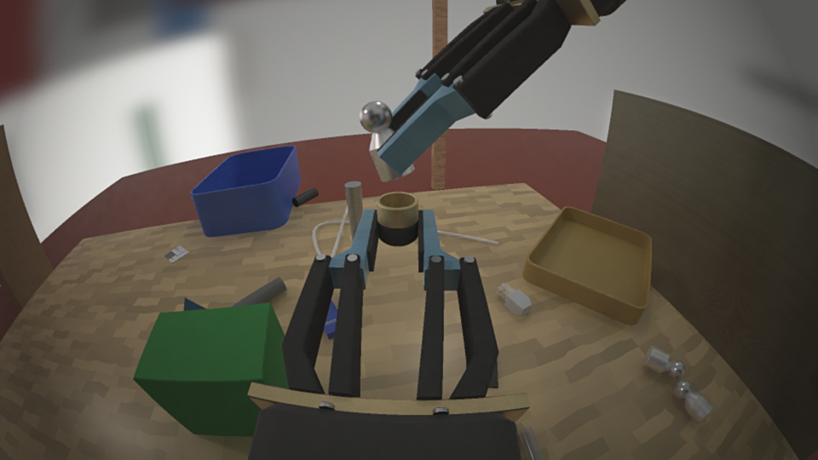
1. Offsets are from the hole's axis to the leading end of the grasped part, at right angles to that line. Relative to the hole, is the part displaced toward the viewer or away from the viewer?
Away from the viewer

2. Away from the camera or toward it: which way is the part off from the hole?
away

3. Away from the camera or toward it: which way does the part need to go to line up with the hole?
toward

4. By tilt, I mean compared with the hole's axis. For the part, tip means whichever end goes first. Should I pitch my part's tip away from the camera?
Yes.

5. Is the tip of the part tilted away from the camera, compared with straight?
No

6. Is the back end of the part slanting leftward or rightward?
It slants leftward.

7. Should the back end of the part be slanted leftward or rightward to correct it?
It should be slanted rightward.
